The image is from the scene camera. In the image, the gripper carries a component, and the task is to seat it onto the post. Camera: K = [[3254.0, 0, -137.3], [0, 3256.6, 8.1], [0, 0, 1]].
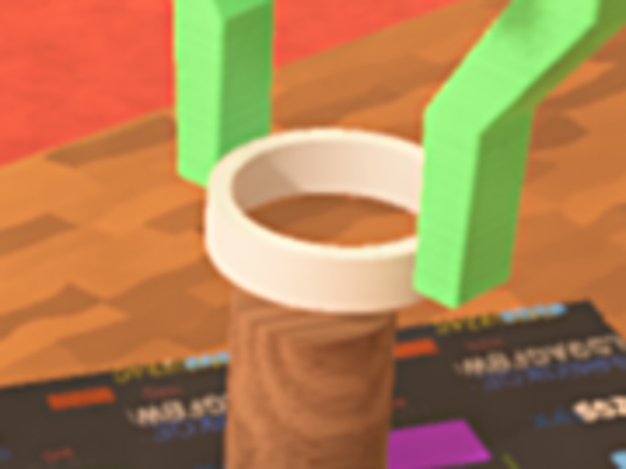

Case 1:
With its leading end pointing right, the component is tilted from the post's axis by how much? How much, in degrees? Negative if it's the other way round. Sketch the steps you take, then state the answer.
Leading end at (336, 245)
10 mm back along its center line: (339, 185)
If it were straight, that would be at (339, 185)
The difference has a component of 0.1 px right
At about 7.0 px/mm, that's 0.1 / 7.0 = 0.0 mm
Its back end leans asin(0.0 / 10) = 0° that way
So: 0
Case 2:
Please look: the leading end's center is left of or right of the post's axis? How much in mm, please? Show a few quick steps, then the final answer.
Leading end at (336, 245), post at (314, 296)
Gap along the axis ≈ 8.2 mm
Pushed straight on, it lands at (334, 293)
Its miss has a component of 19.5 px right
Scale that way ≈ 6.88 px/mm
Offset = 19.5 / 6.88 = 2.8 mm
So: Right, 2.8 mm
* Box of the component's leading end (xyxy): [206, 182, 467, 313]
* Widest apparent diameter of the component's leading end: 262 px
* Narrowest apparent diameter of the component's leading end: 131 px
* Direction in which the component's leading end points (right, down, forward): [0.02, 0.90, 0.44]
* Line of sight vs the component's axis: 60°
